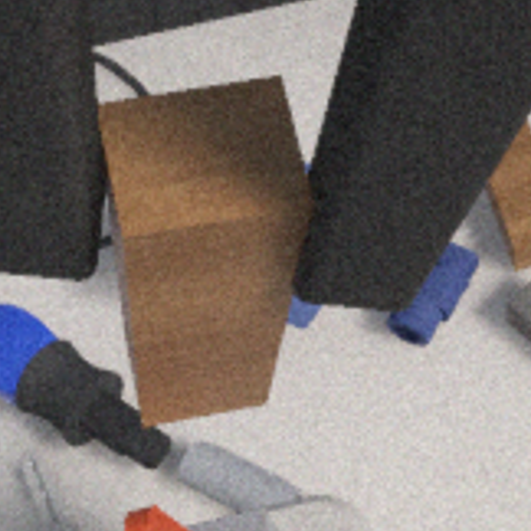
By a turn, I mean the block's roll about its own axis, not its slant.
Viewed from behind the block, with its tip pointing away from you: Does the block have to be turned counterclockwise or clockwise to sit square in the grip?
Clockwise

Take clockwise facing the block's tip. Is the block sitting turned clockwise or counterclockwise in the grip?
Clockwise
